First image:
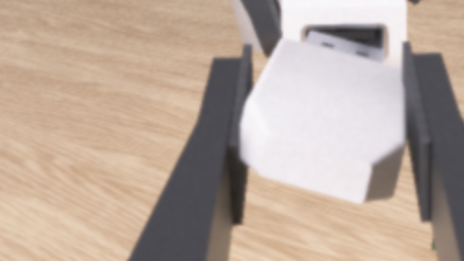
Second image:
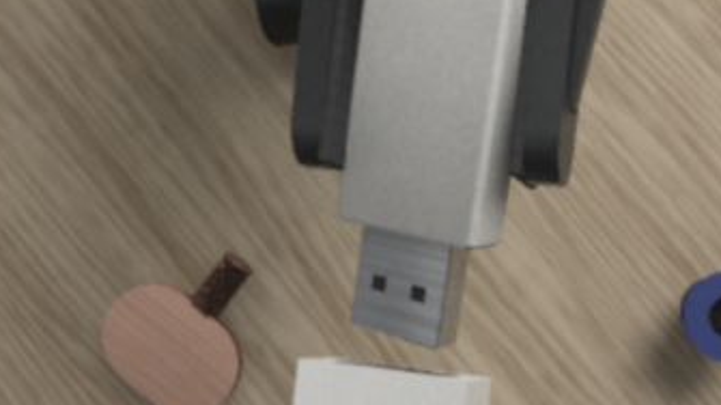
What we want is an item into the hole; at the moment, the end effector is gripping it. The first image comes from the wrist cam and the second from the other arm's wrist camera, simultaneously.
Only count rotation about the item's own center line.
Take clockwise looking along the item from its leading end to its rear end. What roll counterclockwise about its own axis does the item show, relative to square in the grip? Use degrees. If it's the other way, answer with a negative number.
15

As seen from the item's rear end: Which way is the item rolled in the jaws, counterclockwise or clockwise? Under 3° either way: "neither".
clockwise

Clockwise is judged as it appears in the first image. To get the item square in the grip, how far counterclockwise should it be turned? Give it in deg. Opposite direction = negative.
15

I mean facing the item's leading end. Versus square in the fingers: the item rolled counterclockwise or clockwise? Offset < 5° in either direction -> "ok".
counterclockwise
